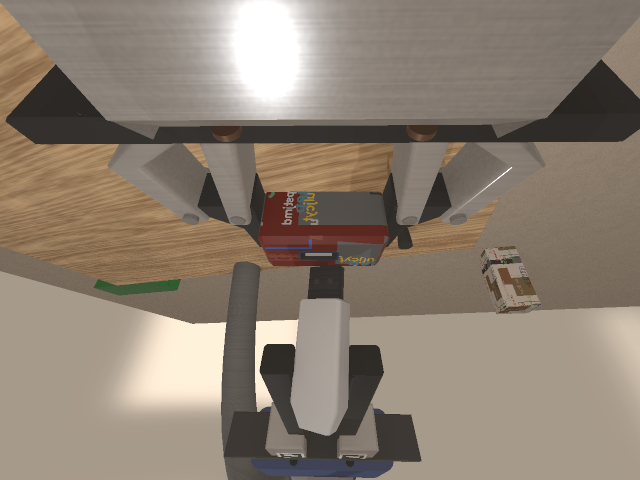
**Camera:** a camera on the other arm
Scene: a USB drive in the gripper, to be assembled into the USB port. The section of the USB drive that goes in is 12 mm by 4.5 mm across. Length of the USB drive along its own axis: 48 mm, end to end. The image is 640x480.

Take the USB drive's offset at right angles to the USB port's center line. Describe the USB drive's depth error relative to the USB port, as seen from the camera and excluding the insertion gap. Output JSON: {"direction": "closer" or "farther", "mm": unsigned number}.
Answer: {"direction": "farther", "mm": 3.5}
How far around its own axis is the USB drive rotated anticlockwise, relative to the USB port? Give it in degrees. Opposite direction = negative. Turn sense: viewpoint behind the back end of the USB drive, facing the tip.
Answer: 28
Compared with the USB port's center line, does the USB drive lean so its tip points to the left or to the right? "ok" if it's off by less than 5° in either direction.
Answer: ok
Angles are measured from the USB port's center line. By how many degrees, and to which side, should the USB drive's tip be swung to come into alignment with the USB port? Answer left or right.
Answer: 4 degrees, left
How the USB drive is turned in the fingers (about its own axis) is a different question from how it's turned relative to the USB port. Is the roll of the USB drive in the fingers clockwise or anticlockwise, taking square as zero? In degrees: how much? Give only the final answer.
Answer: 28° anticlockwise
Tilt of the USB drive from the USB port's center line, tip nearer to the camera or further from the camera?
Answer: Nearer
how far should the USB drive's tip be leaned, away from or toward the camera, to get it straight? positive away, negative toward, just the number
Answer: +8°
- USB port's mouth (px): (318, 256)
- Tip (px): (327, 267)
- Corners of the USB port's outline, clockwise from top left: (300, 252), (336, 252), (336, 259), (301, 259)
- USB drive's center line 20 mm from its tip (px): (323, 325)
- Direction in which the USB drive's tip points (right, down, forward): [0.07, -0.92, 0.39]
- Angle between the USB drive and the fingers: 64°
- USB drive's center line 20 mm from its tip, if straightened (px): (327, 324)
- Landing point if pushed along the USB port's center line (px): (327, 260)
